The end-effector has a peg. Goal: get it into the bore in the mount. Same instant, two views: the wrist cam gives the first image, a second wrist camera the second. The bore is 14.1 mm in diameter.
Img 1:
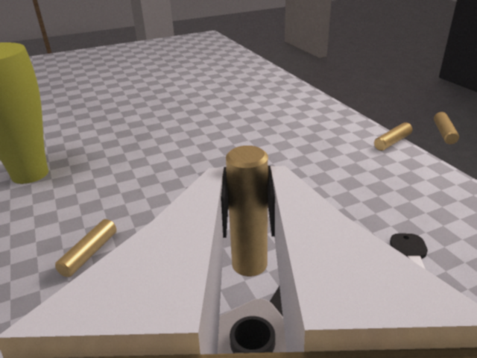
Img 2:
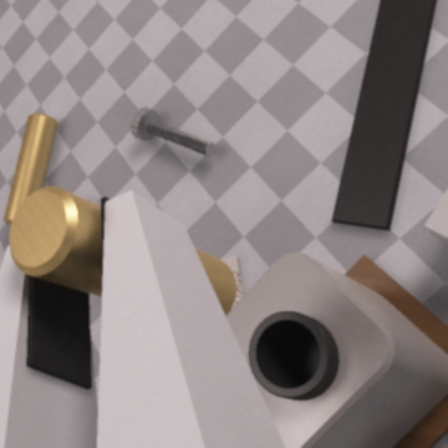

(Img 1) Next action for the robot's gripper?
Move the peg 8 mm toward the viewer. Then slide it straight in.
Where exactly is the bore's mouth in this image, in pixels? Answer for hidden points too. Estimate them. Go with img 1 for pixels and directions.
(252, 333)
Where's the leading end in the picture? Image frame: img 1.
(249, 265)
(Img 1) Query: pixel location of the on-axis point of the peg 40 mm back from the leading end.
(247, 172)
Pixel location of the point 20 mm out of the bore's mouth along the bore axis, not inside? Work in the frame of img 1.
(251, 298)
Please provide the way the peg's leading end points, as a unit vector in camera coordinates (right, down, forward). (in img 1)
[0.03, 0.83, 0.55]
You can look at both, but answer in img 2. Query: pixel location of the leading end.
(207, 291)
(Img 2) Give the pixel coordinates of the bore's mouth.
(286, 353)
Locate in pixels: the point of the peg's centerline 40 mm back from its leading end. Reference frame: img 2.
(68, 240)
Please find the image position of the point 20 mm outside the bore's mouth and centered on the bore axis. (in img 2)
(241, 339)
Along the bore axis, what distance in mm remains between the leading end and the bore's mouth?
29 mm
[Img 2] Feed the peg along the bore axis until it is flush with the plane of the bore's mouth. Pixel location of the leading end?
(276, 317)
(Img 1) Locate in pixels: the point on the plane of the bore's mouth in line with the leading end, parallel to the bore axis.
(251, 317)
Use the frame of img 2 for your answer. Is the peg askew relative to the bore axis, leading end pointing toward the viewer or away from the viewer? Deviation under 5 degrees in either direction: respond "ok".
ok
